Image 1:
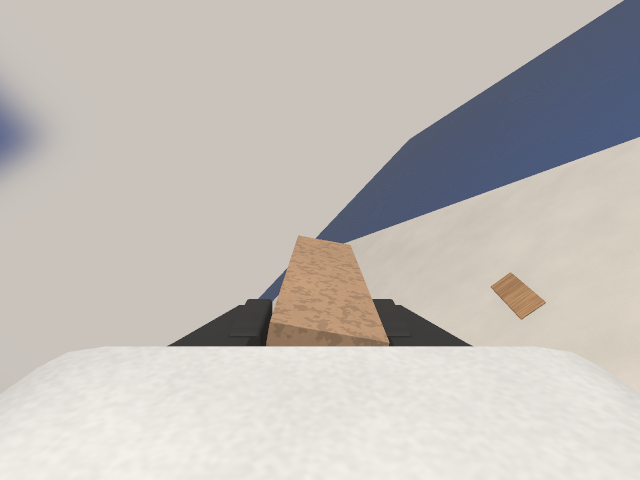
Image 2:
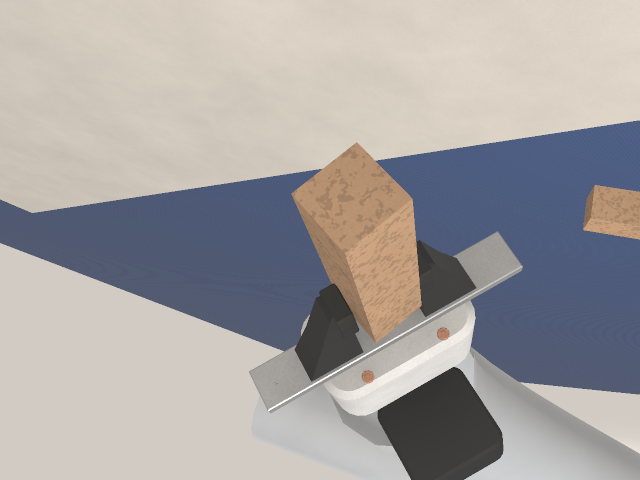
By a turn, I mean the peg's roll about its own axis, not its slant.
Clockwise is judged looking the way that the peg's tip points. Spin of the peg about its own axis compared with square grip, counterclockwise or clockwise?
Clockwise
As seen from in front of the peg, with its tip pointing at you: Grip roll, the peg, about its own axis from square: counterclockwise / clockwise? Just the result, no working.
Counterclockwise
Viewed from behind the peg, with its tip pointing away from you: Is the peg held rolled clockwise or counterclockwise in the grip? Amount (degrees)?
Clockwise, 10 degrees
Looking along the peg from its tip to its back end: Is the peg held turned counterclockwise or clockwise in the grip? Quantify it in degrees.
Counterclockwise, 10 degrees
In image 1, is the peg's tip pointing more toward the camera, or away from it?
Away
